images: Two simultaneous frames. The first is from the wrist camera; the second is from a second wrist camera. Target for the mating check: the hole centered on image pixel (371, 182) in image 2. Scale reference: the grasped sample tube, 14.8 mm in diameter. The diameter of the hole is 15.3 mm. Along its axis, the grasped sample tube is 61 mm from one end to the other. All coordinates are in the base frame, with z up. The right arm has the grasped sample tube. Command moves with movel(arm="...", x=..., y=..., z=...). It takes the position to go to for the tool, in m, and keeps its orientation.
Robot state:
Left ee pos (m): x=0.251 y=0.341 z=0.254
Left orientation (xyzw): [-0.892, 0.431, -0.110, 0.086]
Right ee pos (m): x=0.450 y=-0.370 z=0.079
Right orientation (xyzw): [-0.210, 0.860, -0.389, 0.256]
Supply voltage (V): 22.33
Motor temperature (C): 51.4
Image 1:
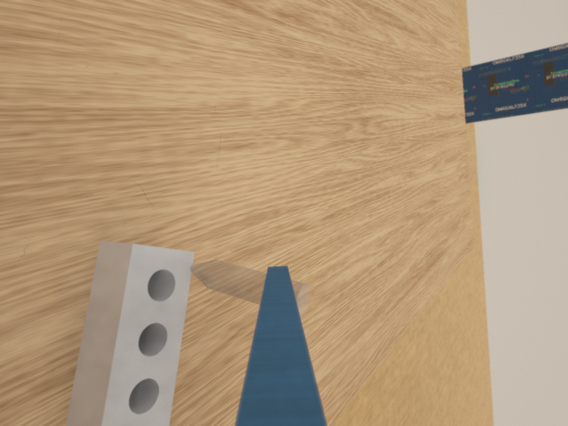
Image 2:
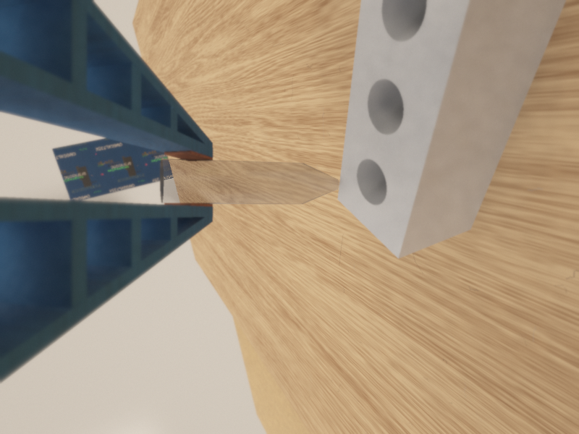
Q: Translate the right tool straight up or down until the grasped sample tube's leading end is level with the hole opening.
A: movel(arm="right", x=0.450, y=-0.370, z=0.077)

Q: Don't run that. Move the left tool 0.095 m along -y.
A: movel(arm="left", x=0.251, y=0.246, z=0.254)

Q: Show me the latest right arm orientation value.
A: [-0.210, 0.860, -0.389, 0.256]
